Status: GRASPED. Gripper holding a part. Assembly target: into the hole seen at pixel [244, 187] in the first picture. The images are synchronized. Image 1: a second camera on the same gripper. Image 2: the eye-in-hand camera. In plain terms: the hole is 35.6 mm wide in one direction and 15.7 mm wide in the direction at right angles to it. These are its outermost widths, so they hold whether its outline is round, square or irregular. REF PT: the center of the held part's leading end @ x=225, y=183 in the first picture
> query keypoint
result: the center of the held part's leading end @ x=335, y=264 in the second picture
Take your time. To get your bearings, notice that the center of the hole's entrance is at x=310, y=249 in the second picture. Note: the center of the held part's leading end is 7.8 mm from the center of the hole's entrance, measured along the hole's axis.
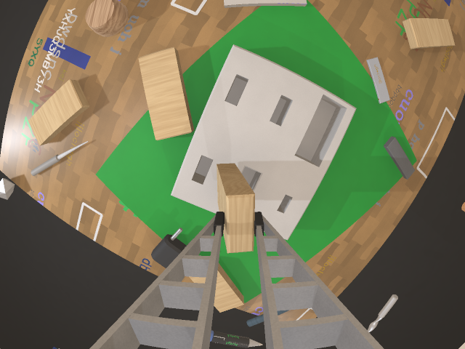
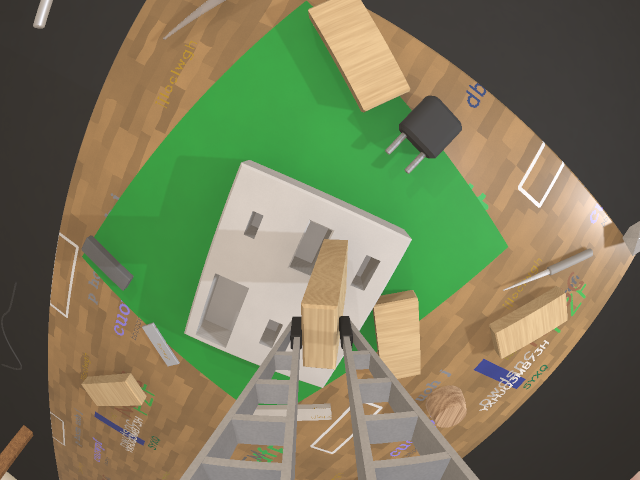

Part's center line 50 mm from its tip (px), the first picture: x=233, y=204
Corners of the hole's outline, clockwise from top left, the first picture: x=245, y=166, x=261, y=173, x=244, y=207, x=229, y=201
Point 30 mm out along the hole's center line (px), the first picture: x=247, y=200
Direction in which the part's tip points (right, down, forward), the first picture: [-0.12, -0.25, 0.96]
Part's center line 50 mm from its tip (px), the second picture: x=327, y=303
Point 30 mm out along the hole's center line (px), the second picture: x=308, y=267
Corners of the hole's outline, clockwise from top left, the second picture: x=310, y=221, x=332, y=231, x=310, y=276, x=289, y=267
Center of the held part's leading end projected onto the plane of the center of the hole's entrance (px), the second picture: x=335, y=259
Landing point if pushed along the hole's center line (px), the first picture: x=226, y=180
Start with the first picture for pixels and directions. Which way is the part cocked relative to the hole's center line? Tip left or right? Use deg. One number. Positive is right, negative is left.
-7
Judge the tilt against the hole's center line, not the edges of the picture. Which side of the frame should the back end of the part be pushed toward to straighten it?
Left
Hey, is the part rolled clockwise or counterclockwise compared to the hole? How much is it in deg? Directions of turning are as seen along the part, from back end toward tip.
Counterclockwise, 24°
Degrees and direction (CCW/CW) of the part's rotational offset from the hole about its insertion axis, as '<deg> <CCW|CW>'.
24 CCW
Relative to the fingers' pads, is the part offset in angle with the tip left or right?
Left
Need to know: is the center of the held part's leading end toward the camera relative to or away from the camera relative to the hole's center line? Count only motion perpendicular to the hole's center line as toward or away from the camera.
Toward
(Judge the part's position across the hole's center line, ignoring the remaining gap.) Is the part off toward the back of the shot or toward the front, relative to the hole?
Toward the front
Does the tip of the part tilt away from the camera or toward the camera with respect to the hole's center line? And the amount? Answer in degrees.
Away, 2°
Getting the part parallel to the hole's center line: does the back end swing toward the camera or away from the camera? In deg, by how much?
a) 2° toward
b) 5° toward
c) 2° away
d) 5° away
c
